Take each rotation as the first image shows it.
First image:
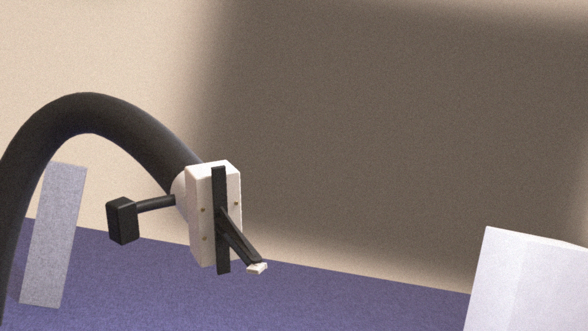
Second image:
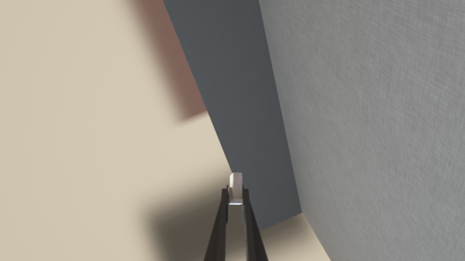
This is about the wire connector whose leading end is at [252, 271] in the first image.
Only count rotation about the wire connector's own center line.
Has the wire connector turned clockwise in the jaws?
No
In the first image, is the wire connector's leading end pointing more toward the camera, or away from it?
Toward
